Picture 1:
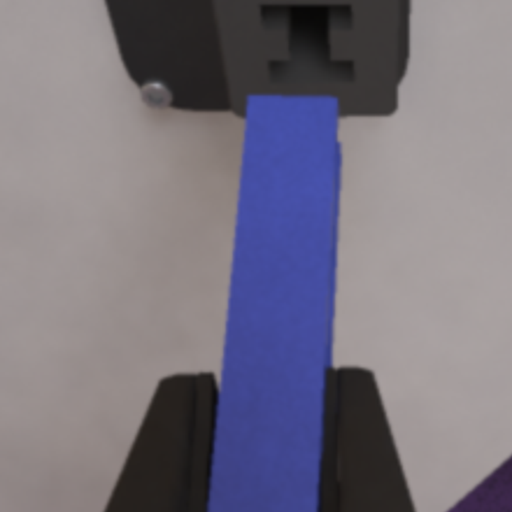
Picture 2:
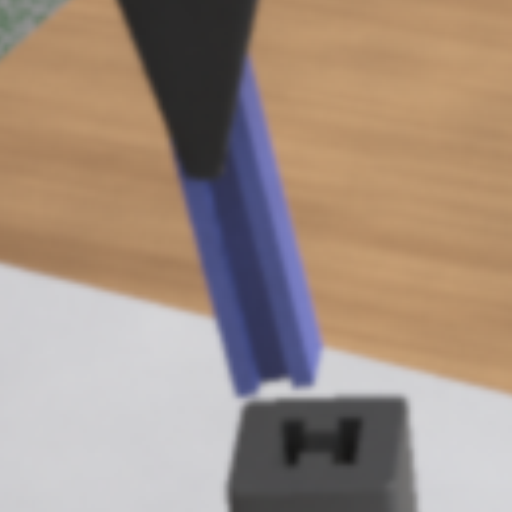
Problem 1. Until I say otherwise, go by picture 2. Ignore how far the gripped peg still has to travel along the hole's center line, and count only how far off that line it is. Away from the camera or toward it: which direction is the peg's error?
Away from the camera.

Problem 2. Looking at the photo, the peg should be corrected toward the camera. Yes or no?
Yes

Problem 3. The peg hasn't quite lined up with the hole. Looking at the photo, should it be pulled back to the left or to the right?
It should be pulled back to the right.

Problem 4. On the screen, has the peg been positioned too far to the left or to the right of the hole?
It has been positioned too far to the left.

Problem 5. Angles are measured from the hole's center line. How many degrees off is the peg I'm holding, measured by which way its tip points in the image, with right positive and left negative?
7°

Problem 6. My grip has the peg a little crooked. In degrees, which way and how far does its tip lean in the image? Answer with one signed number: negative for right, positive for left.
-7°

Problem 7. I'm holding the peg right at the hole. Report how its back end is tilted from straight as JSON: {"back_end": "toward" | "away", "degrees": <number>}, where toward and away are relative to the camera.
{"back_end": "away", "degrees": 4}
